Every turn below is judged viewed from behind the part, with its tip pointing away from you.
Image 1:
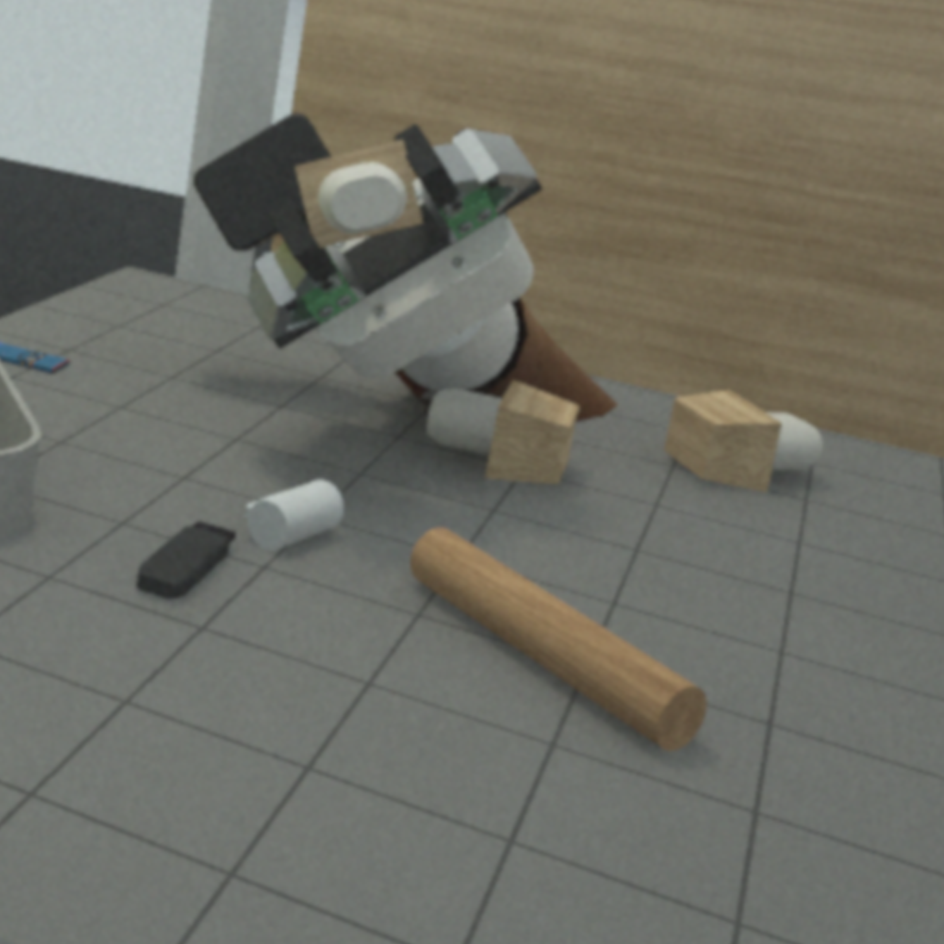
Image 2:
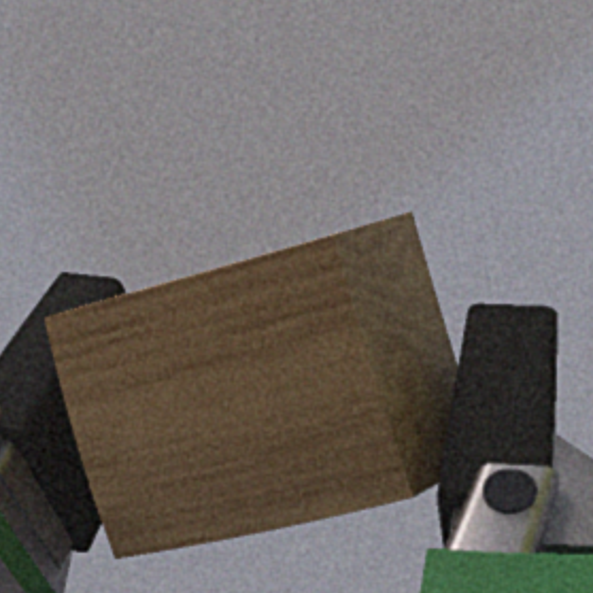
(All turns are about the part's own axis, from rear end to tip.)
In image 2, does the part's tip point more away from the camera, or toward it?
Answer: away

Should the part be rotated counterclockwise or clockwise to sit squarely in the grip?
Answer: clockwise
